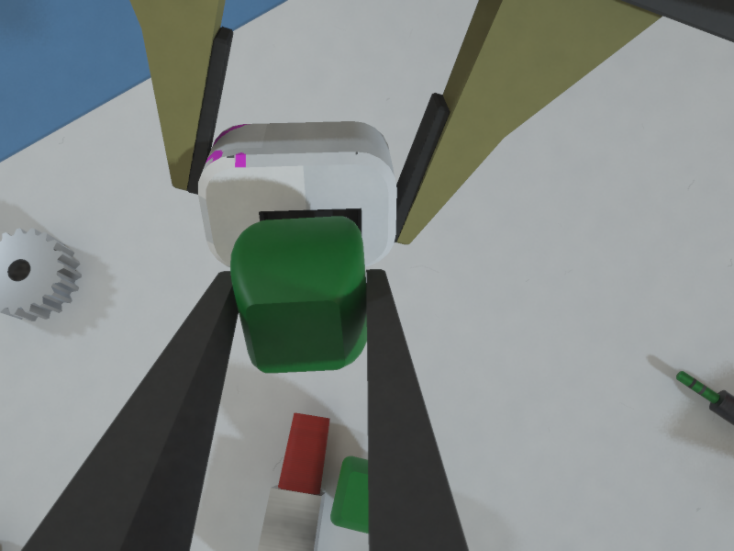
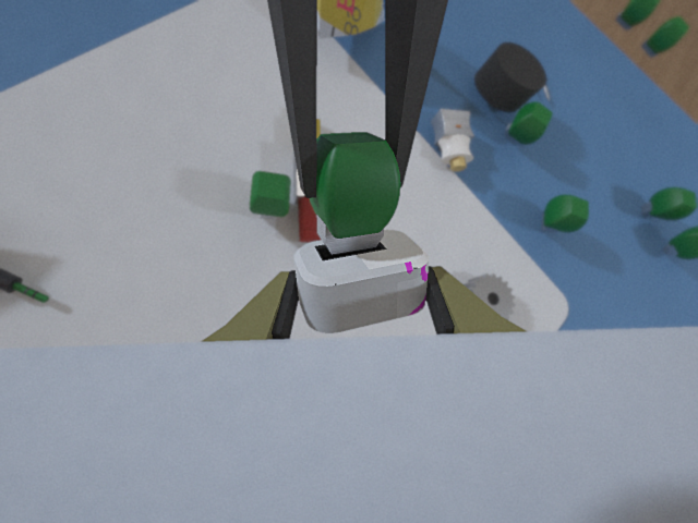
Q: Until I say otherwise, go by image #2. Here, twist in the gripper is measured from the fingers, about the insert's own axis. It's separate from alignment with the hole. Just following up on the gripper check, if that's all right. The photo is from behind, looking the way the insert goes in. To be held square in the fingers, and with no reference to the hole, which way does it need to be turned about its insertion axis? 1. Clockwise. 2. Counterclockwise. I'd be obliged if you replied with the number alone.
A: 1
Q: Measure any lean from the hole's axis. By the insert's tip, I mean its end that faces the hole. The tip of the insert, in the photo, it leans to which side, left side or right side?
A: left
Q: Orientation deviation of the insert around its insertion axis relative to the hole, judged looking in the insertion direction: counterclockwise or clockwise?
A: counterclockwise
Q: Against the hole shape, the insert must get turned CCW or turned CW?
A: CW
